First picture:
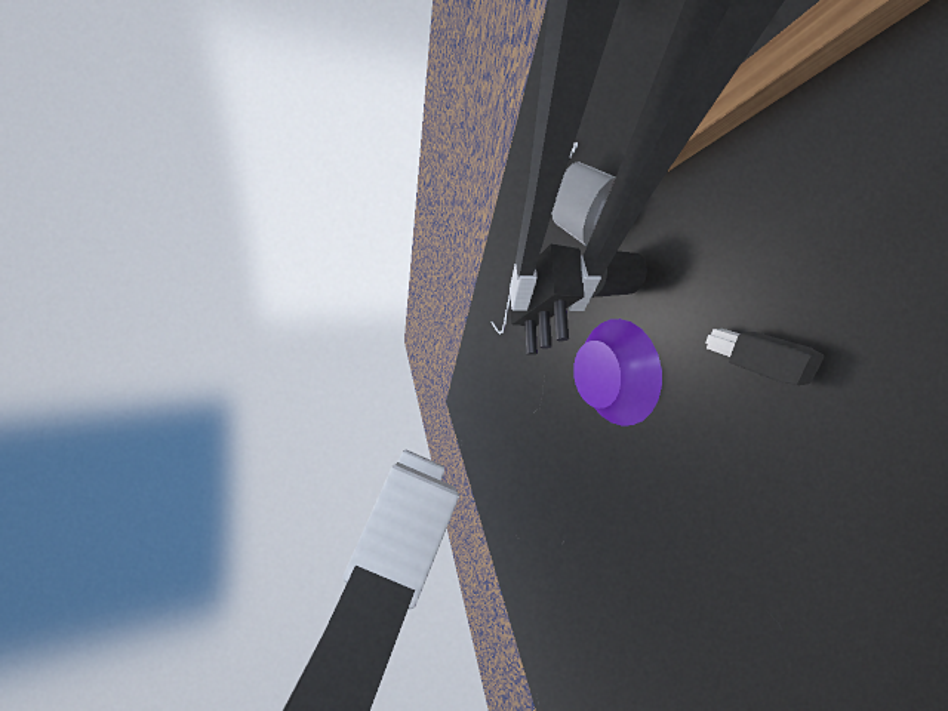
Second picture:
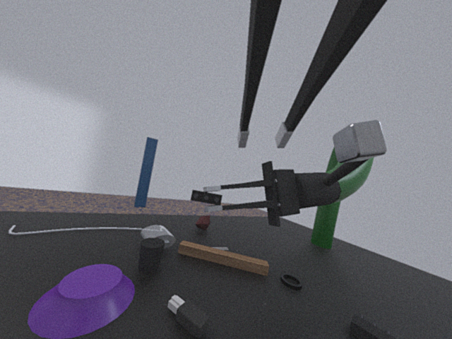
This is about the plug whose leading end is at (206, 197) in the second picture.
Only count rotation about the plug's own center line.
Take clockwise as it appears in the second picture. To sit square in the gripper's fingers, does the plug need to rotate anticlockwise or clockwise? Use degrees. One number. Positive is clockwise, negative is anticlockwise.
-14.9

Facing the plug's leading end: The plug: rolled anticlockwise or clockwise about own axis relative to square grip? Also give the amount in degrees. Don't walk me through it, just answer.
14.9 deg clockwise
